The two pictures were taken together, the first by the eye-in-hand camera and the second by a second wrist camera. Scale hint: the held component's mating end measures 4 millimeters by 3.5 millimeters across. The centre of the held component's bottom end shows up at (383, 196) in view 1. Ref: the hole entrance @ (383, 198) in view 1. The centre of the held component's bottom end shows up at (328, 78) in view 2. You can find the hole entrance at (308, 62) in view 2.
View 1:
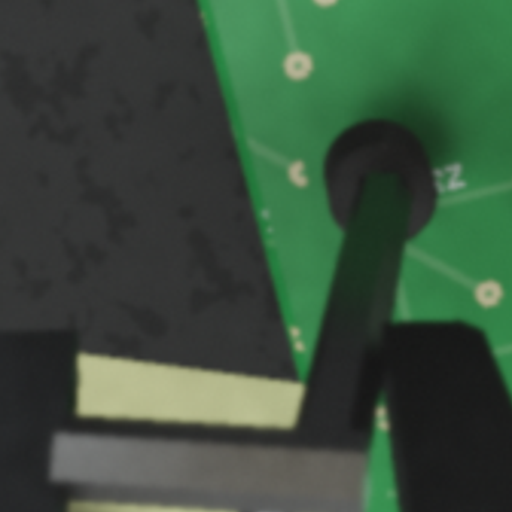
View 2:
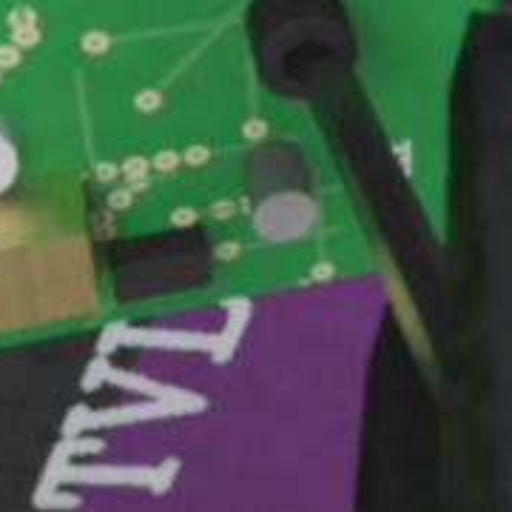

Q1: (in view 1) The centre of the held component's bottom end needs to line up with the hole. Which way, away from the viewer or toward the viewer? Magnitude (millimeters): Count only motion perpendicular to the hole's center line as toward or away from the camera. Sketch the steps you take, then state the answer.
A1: View 1: tip at (383, 196), hole at (383, 198)
View 2: tip at (328, 78), hole at (308, 62)
Let g be the gap along the axis, d the offset away from view 1's camera, and s the offset to the right in view 1
s ≈ 0.0 mm
In view 1 it looks -0.1 mm out along the axis: 0.37 g + 0.93 d = -0.1
In view 2 it looks 1.5 mm out along the axis: 0.64 g - 0.12 d + 0.76 s = 1.5
Solving: g = 2.2 mm, d = -1.0 mm
So: Away, 1.0 mm
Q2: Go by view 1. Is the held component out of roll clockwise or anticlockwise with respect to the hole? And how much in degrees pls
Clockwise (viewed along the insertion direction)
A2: Clockwise, 13°
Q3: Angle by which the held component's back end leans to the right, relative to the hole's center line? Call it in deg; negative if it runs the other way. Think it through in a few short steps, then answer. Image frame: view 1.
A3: Tip at (383, 196)
30 mm back along its center line: (336, 414)
If it were straight, that would be at (443, 413)
The difference has a component of 102.9 px to the left
At about 20.17 px/mm, that's 102.9 / 20.17 = 5.1 mm
Its back end leans asin(5.1 / 30) = 10° that way, so its tip points to the right
So: -10
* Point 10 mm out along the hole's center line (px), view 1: (399, 255)
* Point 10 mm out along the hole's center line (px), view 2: (335, 153)
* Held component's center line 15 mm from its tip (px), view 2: (380, 192)
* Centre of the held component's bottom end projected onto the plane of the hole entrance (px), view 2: (322, 60)
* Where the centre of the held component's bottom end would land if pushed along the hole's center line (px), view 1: (380, 184)
